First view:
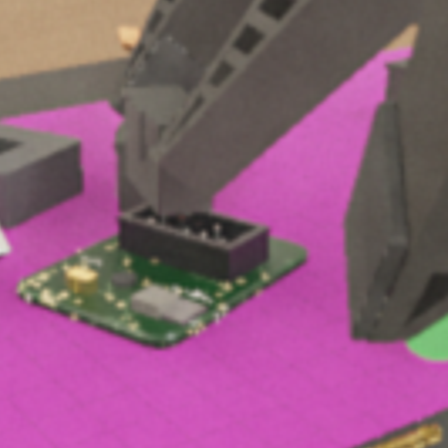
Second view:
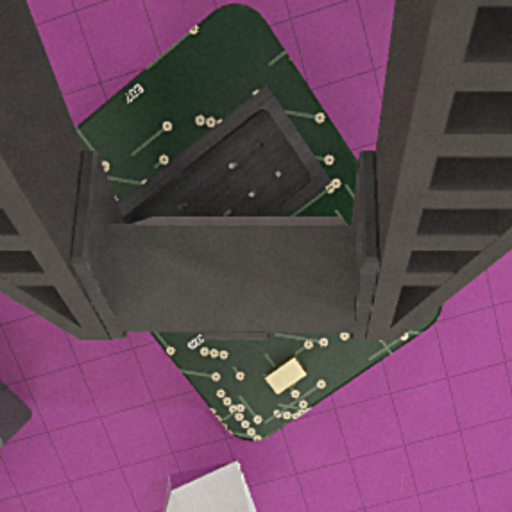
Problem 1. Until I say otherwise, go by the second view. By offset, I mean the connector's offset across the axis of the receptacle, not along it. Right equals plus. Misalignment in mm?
6.7 mm
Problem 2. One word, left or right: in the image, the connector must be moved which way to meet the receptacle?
left
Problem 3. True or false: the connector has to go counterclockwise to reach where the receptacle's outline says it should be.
True.
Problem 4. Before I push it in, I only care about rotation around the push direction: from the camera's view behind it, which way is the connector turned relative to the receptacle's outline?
Clockwise
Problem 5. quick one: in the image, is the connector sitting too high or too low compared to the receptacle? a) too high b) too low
b
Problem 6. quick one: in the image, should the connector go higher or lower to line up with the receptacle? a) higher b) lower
a
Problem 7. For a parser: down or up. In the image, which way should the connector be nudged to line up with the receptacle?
up
